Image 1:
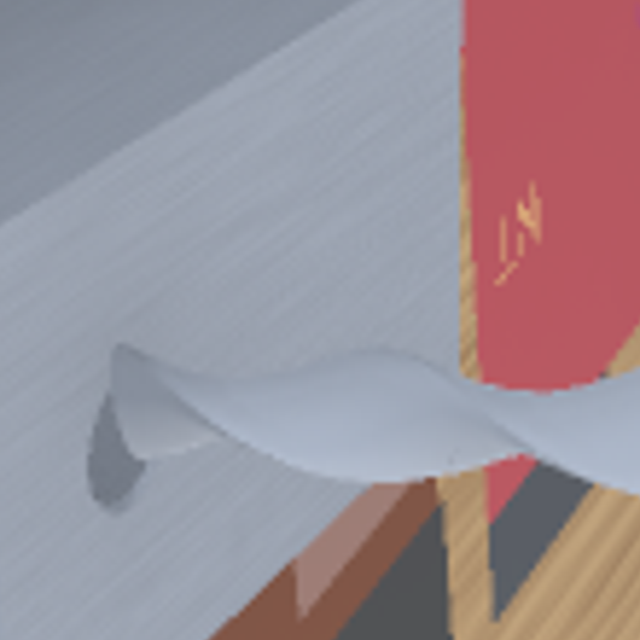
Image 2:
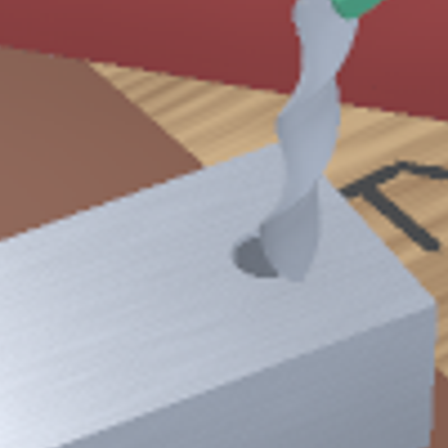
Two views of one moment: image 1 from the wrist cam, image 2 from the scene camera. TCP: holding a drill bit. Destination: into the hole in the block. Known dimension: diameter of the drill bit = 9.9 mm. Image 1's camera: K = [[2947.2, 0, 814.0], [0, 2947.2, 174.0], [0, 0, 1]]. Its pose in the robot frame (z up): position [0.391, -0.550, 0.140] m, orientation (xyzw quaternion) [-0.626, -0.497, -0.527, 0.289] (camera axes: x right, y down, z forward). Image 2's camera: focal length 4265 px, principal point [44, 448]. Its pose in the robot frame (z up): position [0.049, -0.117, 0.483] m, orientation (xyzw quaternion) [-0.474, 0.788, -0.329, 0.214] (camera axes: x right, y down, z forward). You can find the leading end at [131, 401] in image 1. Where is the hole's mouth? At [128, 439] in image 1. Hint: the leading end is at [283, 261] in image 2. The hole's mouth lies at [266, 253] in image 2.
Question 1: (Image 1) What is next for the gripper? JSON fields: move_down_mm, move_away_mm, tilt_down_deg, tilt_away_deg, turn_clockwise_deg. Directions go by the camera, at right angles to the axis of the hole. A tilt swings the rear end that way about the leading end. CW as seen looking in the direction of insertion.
{"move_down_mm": 2.8, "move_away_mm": 2.8, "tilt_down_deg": 7, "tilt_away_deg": 6, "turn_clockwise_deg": 0}
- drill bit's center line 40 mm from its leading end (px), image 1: [617, 426]
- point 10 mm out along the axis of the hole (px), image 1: [246, 464]
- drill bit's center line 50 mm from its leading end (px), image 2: [320, 43]
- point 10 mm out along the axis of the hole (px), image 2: [267, 206]
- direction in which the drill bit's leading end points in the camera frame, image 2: [-0.07, 0.62, 0.78]
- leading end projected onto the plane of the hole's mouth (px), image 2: [283, 265]
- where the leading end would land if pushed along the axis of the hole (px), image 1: [120, 399]
